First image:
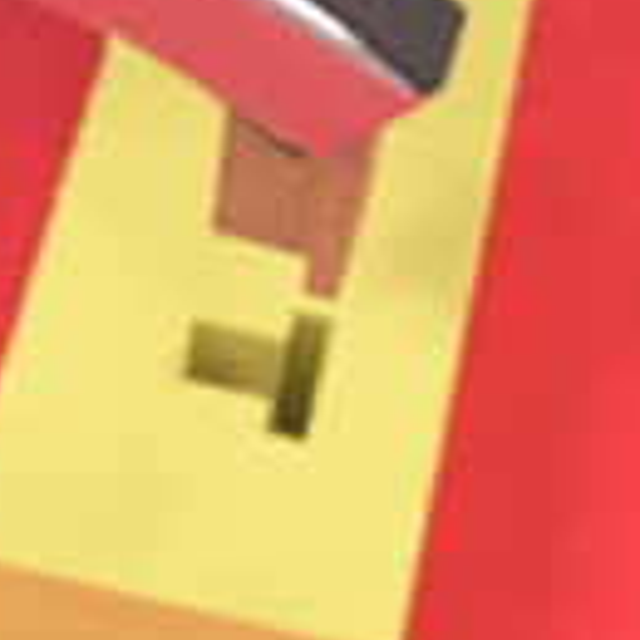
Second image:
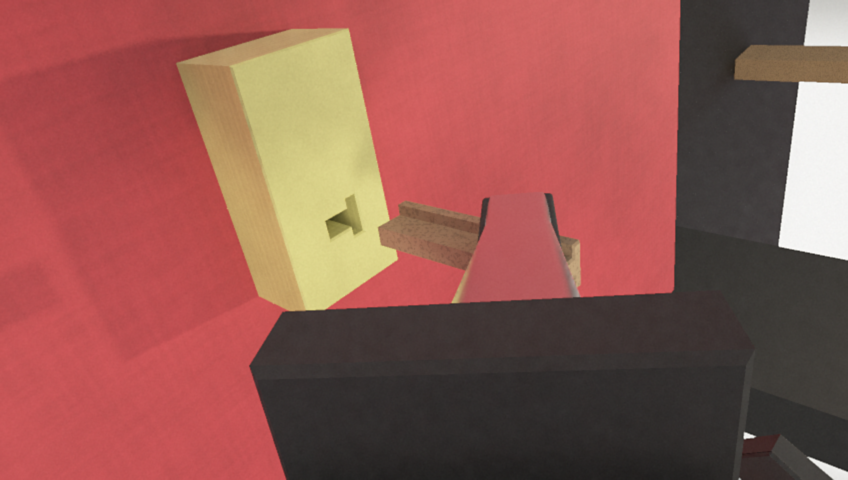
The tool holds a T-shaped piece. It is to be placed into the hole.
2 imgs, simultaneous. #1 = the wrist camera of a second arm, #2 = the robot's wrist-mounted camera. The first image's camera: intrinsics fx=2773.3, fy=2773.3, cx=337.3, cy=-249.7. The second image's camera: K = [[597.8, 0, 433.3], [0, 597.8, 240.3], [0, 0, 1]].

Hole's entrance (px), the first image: (252, 359)
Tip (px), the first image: (286, 227)
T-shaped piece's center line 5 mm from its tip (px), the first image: (291, 197)
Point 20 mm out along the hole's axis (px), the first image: (267, 247)
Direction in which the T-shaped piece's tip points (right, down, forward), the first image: [-0.10, 0.65, 0.75]
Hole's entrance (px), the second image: (344, 221)
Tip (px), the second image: (392, 227)
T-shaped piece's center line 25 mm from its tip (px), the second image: (459, 245)
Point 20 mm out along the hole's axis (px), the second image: (389, 234)
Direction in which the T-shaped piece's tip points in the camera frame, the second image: [-0.75, -0.21, 0.62]
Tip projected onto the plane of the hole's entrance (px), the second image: (346, 214)
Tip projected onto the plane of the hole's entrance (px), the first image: (270, 344)
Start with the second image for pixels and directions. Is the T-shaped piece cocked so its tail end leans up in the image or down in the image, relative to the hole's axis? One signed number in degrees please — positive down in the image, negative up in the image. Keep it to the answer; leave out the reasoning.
-1
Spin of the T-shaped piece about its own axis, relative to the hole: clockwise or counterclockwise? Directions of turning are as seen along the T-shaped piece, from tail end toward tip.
Clockwise
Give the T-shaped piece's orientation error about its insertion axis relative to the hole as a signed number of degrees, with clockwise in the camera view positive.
3°
